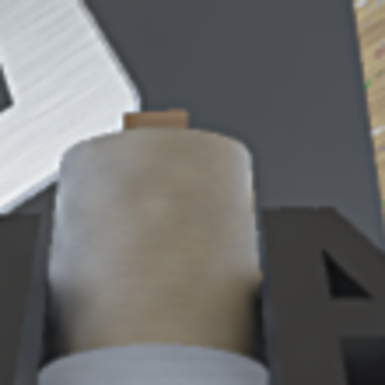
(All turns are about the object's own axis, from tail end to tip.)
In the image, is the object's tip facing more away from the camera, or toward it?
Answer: Away

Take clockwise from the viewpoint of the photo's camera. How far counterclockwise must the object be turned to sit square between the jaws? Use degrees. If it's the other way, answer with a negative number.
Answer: 0

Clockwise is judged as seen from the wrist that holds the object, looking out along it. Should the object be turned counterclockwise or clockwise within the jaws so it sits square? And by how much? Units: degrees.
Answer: 0°
